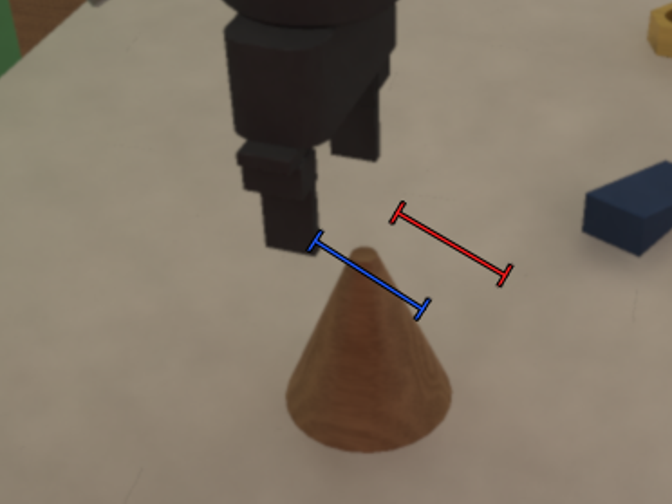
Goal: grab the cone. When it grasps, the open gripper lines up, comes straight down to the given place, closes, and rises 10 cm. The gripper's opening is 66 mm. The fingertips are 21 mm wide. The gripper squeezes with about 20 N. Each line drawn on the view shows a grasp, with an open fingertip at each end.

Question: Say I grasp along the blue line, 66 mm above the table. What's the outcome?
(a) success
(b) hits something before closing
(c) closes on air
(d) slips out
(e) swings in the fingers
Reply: a
